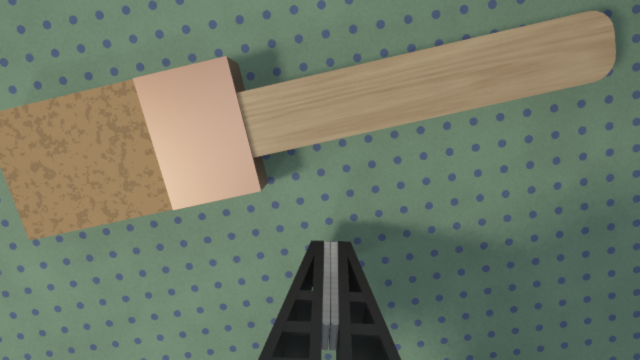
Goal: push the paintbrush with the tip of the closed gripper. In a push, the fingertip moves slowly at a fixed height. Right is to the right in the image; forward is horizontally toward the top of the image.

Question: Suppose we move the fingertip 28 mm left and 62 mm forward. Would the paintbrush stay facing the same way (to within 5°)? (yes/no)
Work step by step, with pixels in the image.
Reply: The push goes from [330, 255] to [230, 46].
In the image, it goes mostly up.
The center of mass is at [253, 124].
The push's line passes right of the center of mass.
Pushing up, right of the center of mass, turns it counterclockwise.
Answer: no

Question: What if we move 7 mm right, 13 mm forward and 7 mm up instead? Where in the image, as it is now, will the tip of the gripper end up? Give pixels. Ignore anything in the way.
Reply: [354, 221]

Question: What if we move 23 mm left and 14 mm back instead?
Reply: [256, 298]

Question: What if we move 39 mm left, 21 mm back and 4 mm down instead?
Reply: [214, 309]
